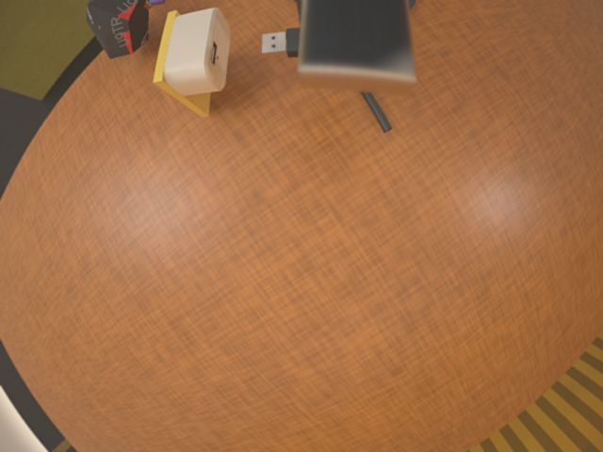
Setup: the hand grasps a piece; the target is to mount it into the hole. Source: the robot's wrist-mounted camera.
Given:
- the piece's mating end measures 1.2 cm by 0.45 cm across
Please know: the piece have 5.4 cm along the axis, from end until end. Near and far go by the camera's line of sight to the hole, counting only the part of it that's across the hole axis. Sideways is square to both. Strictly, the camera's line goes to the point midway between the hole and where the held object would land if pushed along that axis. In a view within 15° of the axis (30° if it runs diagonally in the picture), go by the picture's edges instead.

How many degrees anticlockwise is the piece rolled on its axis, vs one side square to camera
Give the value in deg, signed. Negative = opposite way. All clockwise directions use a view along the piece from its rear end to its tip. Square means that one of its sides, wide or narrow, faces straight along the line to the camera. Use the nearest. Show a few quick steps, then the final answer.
Across its tip, its midline runs from (262, 55) to (263, 36)
Square to the camera, that would run from (264, 56) to (261, 34)
So it's rolled about 35° clockwise
Answer: -35
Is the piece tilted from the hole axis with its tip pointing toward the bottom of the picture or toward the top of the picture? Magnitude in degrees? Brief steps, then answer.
Tip at (262, 45)
10 mm back along its center line: (282, 43)
If it were straight, that would be at (282, 44)
The difference has a component of 0.8 px toward the top of the picture
At about 1.87 px/mm, that's 0.8 / 1.87 = 0.4 mm
Its rear end leans asin(0.4 / 10) = 2° that way, so its tip points toward the bottom of the picture
Answer: down, 2°
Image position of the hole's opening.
(213, 53)
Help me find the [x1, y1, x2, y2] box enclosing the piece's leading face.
[261, 34, 263, 57]
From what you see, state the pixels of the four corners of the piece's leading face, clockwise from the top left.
(262, 34), (263, 38), (263, 57), (261, 52)
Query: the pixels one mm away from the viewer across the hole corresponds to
0.7
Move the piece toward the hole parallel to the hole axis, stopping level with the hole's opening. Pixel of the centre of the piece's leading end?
(213, 51)
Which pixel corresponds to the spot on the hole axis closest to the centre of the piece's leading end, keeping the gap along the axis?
(263, 47)
